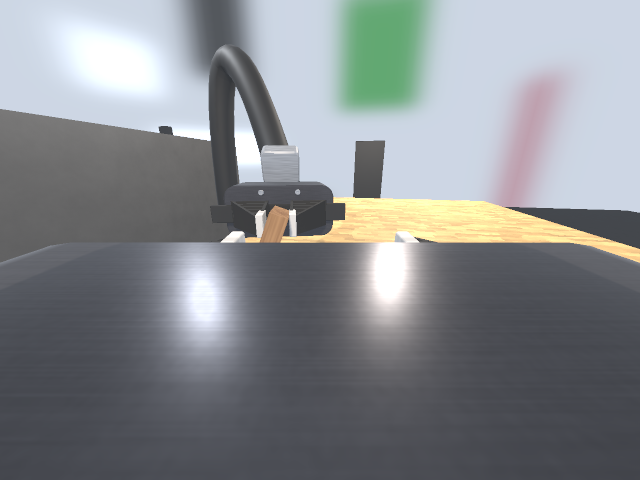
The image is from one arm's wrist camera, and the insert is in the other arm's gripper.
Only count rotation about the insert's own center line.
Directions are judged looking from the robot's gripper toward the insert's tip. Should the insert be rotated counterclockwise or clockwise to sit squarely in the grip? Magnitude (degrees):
20.9 degrees clockwise
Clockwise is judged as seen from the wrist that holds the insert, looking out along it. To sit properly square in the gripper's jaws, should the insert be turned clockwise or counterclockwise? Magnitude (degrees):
20.9 degrees clockwise
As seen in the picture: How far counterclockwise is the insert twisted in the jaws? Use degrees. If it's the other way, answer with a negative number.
-20.9
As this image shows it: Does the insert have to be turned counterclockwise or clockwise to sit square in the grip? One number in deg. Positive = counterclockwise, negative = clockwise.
20.9
